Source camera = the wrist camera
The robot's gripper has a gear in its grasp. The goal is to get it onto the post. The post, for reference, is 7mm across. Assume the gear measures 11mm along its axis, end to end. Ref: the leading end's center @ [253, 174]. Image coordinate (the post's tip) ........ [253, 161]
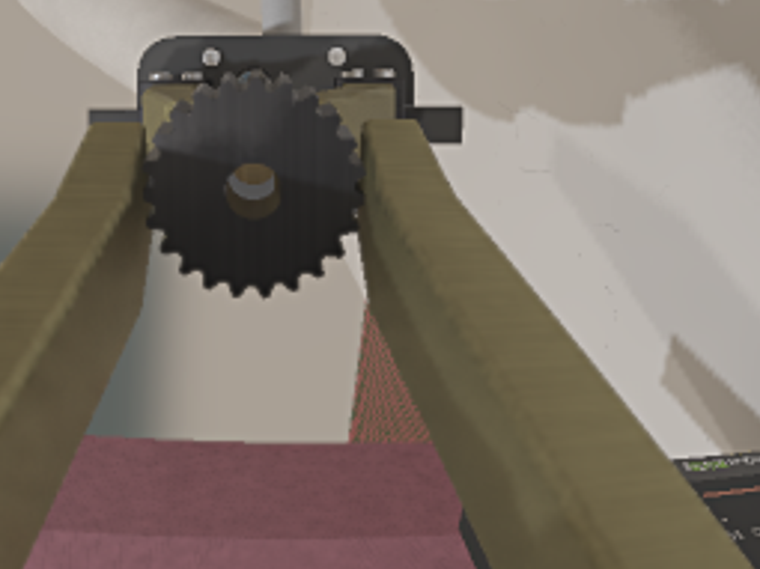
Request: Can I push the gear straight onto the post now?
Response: Yes. It's lined up and straight, so push it straight on.
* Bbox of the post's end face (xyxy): [230, 138, 277, 184]
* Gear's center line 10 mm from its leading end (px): [253, 189]
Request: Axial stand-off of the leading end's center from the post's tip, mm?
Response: Can't tell exactly when looking along the axis: roughly 0 to 12 mm. A look from the side would help.
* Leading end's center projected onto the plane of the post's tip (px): [253, 161]
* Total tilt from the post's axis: 0 degrees
